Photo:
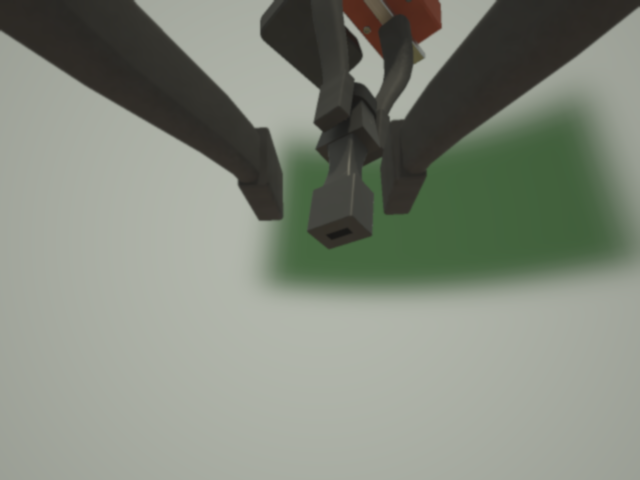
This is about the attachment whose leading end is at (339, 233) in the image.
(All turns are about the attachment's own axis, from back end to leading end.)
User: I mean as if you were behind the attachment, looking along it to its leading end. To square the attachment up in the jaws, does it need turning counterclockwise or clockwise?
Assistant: clockwise
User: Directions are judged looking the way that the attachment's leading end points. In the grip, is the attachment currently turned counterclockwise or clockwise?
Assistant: counterclockwise
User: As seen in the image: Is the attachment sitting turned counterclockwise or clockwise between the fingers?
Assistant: clockwise
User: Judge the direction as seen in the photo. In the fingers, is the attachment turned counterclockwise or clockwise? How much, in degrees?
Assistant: clockwise, 6°
